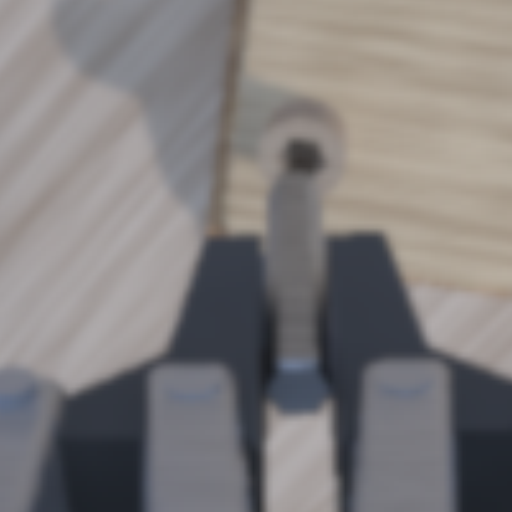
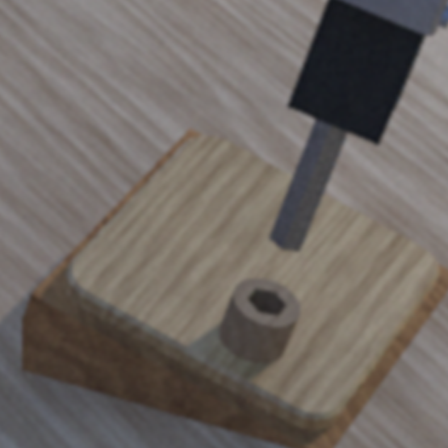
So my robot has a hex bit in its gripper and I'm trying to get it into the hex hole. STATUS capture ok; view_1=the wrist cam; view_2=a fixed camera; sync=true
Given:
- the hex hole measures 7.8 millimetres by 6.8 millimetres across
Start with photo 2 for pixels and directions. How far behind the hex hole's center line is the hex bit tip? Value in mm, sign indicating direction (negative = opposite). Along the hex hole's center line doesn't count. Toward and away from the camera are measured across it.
0.2
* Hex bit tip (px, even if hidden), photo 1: [294, 192]
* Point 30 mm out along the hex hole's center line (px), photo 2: [315, 182]
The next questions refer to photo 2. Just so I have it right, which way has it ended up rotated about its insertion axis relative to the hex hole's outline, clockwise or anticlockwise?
Anticlockwise
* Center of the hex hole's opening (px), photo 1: [301, 160]
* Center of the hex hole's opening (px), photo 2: [267, 302]
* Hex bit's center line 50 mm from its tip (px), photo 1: [298, 384]
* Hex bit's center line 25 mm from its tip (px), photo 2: [329, 133]
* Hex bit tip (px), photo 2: [285, 241]
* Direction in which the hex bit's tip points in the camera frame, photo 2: [-0.35, 0.79, 0.50]
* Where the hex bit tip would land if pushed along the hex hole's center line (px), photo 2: [262, 299]
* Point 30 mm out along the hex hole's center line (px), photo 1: [282, 246]
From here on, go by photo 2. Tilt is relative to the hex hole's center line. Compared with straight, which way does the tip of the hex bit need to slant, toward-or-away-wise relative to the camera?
Away from the camera
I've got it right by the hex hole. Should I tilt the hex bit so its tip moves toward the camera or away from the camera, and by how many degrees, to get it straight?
Tip away from the camera, 5°
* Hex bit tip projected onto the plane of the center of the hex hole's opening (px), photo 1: [302, 154]
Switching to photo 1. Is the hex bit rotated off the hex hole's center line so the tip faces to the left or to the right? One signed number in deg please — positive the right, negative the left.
-5
